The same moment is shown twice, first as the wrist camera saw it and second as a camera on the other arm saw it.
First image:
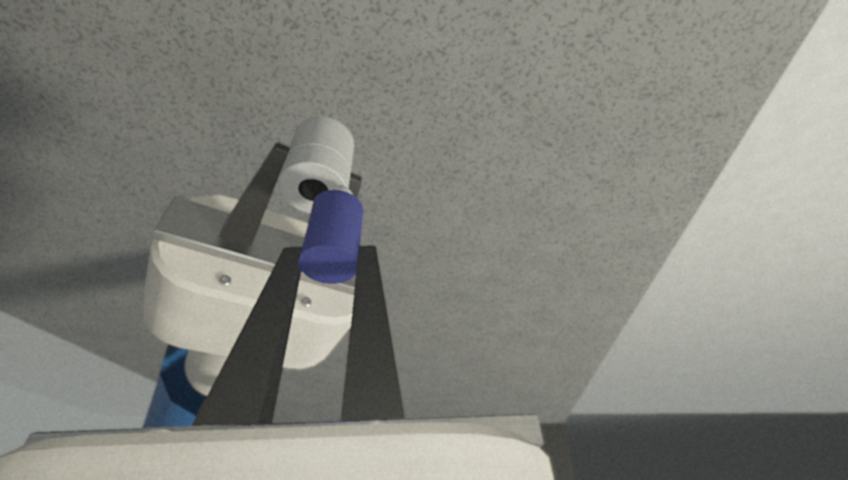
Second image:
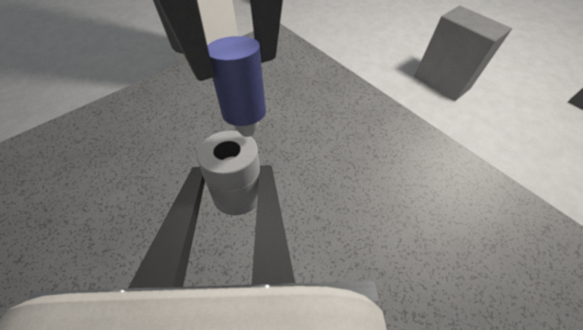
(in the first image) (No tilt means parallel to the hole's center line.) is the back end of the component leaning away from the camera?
no

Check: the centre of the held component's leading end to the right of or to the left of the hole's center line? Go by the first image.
Right

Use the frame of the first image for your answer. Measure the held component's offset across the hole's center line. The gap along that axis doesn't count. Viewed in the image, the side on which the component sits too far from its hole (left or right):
Right

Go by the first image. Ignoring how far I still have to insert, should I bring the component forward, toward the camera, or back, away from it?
I should bring it back.

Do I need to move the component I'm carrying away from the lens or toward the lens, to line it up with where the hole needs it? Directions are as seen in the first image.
I need to move it away from the lens.

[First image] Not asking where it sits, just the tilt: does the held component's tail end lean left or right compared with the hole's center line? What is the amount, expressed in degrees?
Left, 1 deg
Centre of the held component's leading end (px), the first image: [341, 191]
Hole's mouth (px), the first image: [313, 190]
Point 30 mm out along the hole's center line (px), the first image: [299, 254]
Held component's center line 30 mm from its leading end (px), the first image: [330, 254]
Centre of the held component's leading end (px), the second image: [247, 132]
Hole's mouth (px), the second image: [227, 150]
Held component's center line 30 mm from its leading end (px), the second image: [235, 60]
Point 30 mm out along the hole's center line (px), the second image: [209, 83]
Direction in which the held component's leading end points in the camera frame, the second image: [0.02, 0.68, 0.73]
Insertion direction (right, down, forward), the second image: [0.00, 0.66, 0.76]
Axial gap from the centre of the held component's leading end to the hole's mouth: 3.0 mm
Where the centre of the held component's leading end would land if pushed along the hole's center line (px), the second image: [248, 137]
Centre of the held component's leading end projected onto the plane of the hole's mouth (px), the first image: [342, 185]
